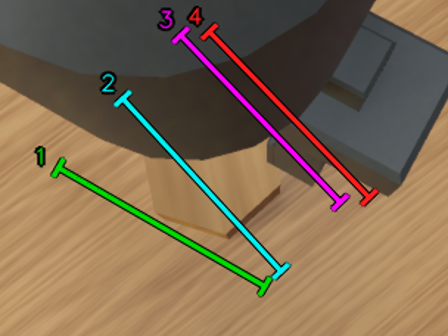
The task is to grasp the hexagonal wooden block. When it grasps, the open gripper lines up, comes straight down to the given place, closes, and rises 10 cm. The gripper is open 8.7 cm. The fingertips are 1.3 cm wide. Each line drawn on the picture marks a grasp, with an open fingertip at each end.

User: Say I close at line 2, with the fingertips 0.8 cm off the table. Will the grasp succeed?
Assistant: Yes.
